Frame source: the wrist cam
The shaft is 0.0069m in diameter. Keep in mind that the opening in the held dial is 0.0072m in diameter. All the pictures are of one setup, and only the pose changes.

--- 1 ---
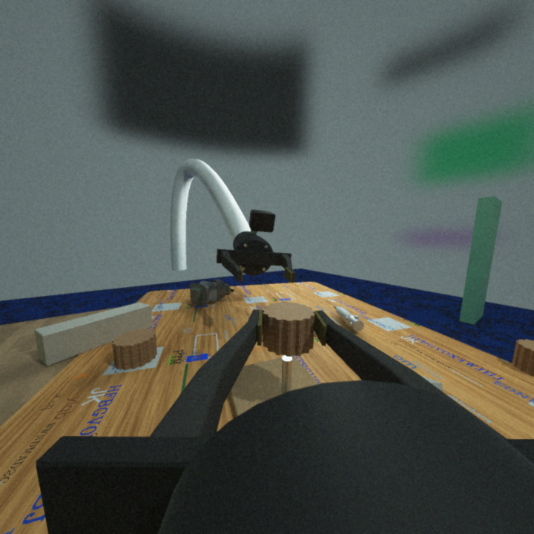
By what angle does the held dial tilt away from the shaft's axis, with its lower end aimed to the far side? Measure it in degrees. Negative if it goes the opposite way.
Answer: 0
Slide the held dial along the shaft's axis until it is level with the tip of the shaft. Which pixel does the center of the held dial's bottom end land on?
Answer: [287, 358]
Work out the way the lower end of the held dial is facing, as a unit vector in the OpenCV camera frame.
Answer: [-0.01, 0.99, 0.14]

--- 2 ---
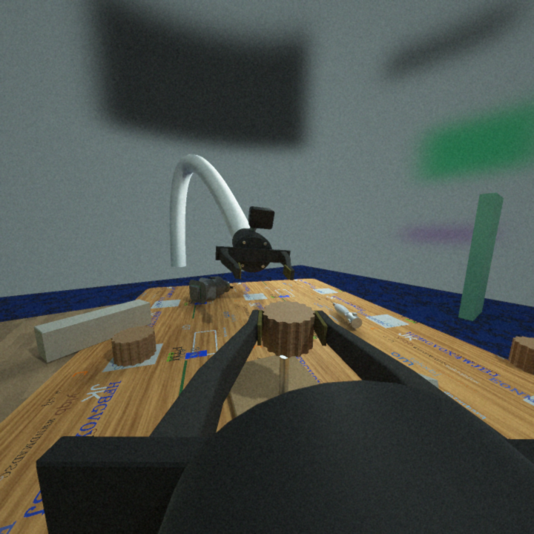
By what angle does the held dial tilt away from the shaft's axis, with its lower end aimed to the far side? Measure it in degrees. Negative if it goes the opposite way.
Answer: 3
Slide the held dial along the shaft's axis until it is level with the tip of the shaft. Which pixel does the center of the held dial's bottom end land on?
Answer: [286, 355]
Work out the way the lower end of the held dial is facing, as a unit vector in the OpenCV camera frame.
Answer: [-0.01, 0.98, 0.21]

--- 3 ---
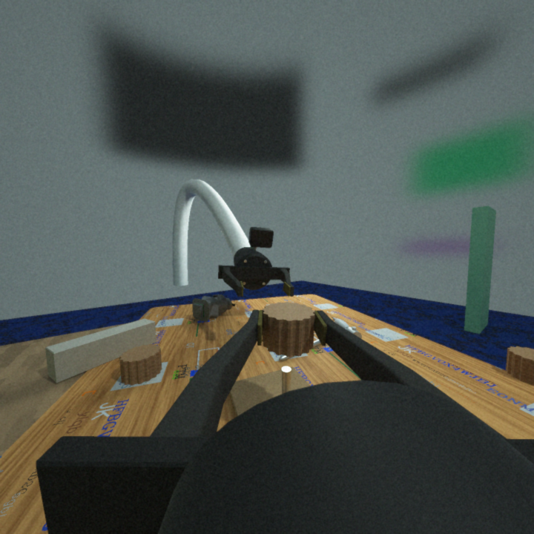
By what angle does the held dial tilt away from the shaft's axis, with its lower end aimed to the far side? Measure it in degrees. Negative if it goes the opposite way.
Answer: 4
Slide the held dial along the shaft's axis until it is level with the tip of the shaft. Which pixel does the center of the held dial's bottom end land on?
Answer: [287, 376]
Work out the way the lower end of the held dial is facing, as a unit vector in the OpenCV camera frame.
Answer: [-0.01, 0.99, 0.14]
